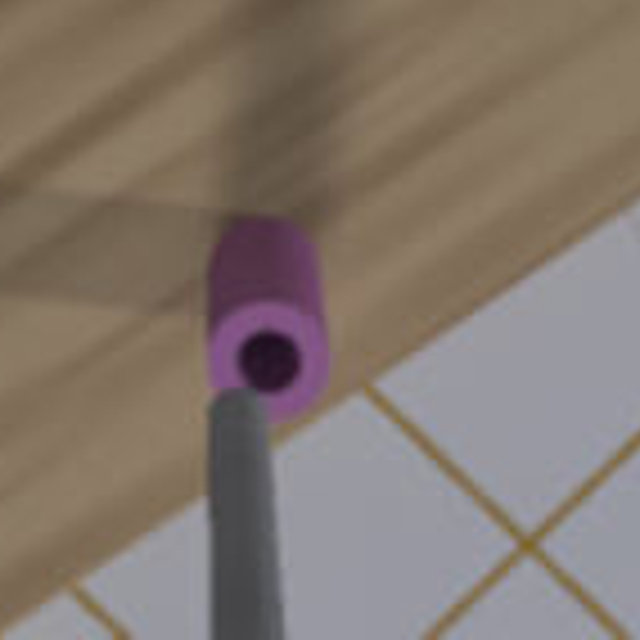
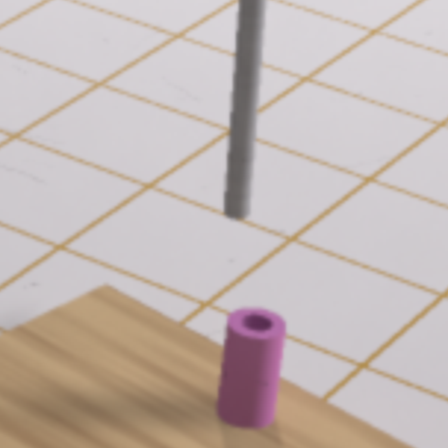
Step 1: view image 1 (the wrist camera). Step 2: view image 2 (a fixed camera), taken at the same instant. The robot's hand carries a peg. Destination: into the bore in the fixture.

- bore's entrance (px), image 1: [268, 362]
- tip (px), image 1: [237, 415]
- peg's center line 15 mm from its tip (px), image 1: [242, 525]
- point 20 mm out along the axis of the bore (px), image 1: [275, 496]
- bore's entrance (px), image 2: [256, 322]
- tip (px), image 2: [236, 214]
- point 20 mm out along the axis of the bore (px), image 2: [270, 213]
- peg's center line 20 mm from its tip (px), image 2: [245, 98]
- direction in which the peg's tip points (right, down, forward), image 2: [-0.01, 0.89, 0.46]
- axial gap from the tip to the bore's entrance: 21.4 mm
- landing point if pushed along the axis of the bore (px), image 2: [222, 332]
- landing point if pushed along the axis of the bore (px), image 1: [235, 281]

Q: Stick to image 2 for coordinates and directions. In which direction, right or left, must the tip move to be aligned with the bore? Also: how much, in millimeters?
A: 5.2 mm right

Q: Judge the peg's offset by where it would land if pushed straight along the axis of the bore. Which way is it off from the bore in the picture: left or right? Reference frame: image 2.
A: Left

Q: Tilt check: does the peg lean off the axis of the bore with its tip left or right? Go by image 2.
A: right

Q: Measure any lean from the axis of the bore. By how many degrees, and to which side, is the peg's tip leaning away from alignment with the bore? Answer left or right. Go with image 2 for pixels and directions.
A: 2 degrees, right

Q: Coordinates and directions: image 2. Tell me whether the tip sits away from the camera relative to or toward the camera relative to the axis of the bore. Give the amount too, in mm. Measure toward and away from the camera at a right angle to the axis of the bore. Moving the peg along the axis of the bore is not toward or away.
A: 4.5 mm toward

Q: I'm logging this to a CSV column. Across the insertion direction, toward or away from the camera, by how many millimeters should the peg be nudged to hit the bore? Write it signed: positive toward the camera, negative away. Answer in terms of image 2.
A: -4.5

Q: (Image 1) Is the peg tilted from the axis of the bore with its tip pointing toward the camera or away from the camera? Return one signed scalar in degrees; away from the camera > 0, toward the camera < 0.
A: 2

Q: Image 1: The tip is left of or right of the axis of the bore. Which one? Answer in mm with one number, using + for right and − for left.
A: -2.3

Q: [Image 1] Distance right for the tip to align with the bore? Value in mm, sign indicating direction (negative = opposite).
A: 2.3
